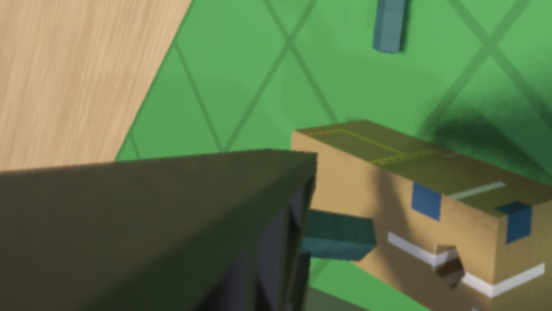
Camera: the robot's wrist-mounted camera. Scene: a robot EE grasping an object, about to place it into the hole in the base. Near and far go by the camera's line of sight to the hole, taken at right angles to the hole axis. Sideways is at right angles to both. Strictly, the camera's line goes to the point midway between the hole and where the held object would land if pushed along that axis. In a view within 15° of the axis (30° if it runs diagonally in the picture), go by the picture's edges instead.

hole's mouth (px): [447, 265]
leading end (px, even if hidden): [362, 237]
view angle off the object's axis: 38°
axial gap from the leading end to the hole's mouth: 12.4 mm
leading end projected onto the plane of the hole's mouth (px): [410, 223]

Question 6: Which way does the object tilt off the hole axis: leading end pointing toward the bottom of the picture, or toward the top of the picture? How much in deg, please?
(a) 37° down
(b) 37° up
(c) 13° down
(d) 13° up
c

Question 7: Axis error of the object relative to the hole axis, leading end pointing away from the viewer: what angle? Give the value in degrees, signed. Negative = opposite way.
15

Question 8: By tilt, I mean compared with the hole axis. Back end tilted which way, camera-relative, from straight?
Toward the camera.

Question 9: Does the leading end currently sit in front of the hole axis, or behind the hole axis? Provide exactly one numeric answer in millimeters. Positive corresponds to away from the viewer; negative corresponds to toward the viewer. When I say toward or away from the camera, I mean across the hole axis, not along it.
6.3

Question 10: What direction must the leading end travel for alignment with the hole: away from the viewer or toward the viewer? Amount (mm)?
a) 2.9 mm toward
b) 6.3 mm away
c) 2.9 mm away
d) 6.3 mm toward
d
